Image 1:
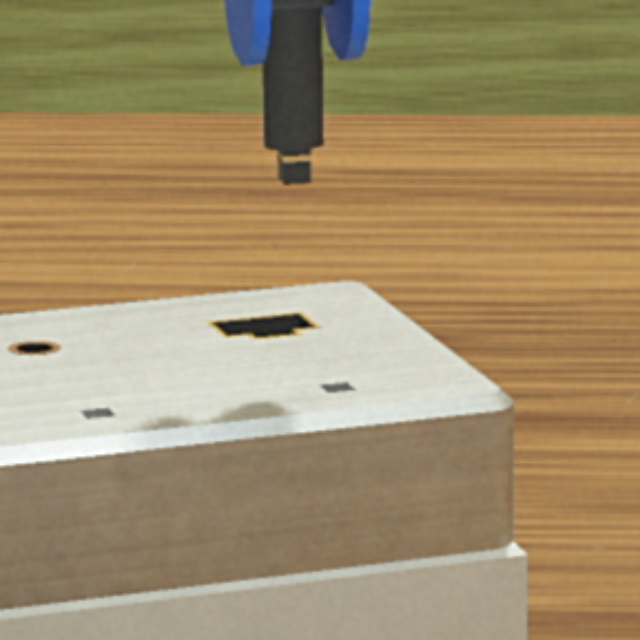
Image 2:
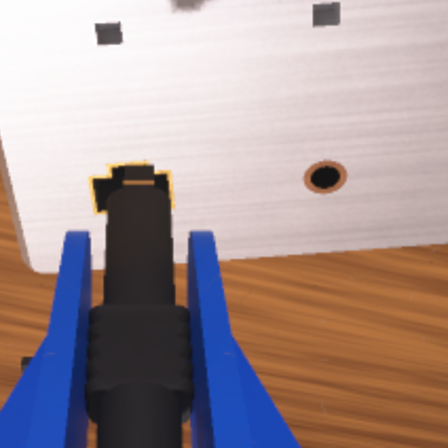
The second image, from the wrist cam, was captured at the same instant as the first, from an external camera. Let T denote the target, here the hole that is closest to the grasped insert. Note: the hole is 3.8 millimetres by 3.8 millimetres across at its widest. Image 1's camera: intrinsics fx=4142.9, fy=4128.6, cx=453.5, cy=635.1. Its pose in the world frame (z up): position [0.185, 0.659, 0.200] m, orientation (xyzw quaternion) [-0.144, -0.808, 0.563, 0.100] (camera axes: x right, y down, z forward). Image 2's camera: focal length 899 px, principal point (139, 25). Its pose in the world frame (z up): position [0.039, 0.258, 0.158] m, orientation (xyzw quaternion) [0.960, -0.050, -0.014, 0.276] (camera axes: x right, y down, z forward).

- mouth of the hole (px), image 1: (337, 387)
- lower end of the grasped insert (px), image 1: (294, 181)
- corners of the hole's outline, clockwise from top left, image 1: (318, 385), (346, 382), (356, 390), (327, 393)
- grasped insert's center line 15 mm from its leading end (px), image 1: (292, 61)
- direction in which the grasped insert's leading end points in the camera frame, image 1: [0.00, 0.94, 0.35]
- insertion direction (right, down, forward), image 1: [0.00, 0.94, 0.35]
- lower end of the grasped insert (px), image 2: (139, 175)
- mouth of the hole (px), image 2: (109, 33)
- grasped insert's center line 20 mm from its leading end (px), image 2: (139, 307)
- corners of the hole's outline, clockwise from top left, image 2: (94, 23), (120, 21), (123, 43), (97, 46)
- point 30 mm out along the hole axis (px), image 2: (101, 175)
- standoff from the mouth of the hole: 25.8 mm
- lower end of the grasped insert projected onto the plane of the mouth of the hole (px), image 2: (139, 54)
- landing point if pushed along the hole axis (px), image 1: (297, 382)
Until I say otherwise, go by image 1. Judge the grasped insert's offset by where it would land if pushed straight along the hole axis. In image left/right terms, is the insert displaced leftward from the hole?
Yes
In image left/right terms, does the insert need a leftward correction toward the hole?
No
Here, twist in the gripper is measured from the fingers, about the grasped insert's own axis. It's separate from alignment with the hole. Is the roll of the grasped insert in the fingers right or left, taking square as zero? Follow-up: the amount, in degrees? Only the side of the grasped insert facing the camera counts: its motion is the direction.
0 degrees
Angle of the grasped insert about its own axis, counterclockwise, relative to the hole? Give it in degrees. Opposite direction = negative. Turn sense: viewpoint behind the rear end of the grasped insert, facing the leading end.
-6
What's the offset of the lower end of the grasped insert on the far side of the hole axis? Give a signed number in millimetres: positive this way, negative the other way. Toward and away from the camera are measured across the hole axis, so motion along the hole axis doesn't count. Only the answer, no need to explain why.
2.6
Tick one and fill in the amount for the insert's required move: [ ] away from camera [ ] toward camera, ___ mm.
Toward camera, 2.6 mm
